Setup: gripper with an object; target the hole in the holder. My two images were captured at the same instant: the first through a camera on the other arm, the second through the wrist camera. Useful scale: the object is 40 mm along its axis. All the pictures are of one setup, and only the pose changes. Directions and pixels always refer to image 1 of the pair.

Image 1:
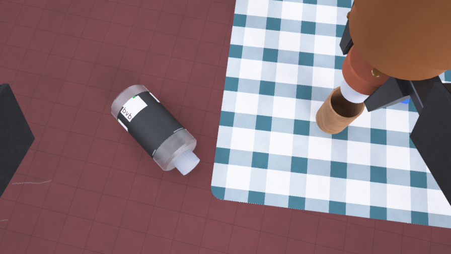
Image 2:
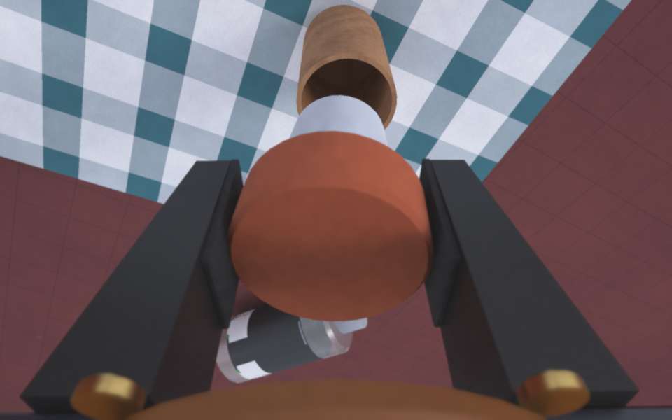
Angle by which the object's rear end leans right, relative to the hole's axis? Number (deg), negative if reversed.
-1
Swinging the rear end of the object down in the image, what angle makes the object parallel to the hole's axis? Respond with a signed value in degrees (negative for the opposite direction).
3
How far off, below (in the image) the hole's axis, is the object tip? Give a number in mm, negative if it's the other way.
-3
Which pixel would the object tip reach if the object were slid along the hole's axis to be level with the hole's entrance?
(346, 98)
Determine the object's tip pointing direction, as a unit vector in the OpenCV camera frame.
[0.02, 0.34, 0.94]

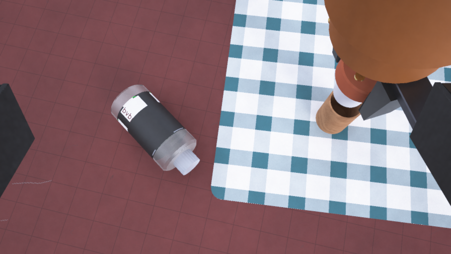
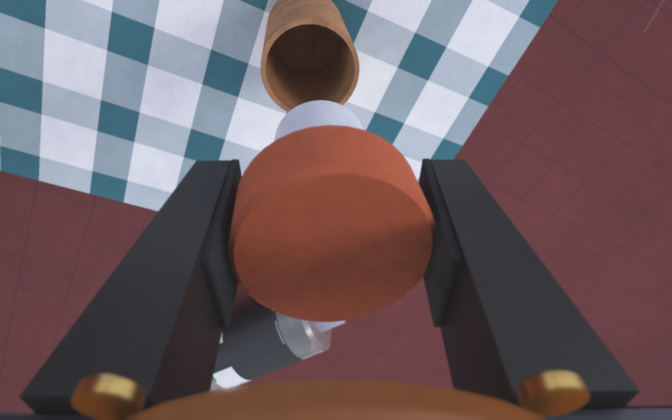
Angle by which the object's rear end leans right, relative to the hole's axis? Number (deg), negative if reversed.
0
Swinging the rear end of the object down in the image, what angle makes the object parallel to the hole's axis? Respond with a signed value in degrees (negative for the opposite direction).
0
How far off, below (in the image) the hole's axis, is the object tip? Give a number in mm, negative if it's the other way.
3
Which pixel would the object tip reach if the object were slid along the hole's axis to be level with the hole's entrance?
(337, 105)
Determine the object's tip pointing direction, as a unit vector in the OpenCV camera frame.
[0.00, 0.28, 0.96]

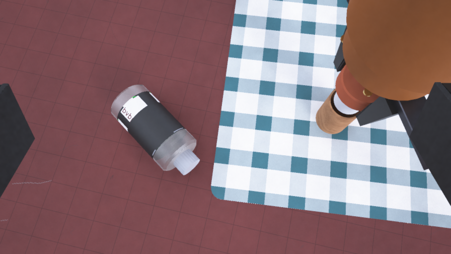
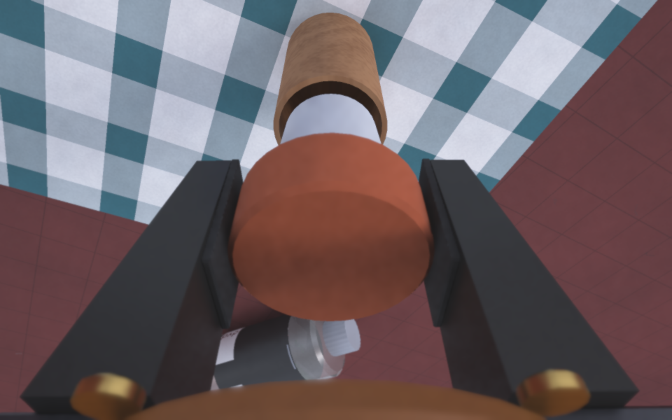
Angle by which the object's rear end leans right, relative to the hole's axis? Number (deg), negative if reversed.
0
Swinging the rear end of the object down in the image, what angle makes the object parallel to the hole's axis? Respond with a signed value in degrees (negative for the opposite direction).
0
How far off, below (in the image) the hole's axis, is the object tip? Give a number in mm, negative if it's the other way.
0
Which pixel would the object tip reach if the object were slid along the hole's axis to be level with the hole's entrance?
(346, 102)
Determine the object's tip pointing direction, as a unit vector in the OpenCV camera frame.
[0.00, 0.28, 0.96]
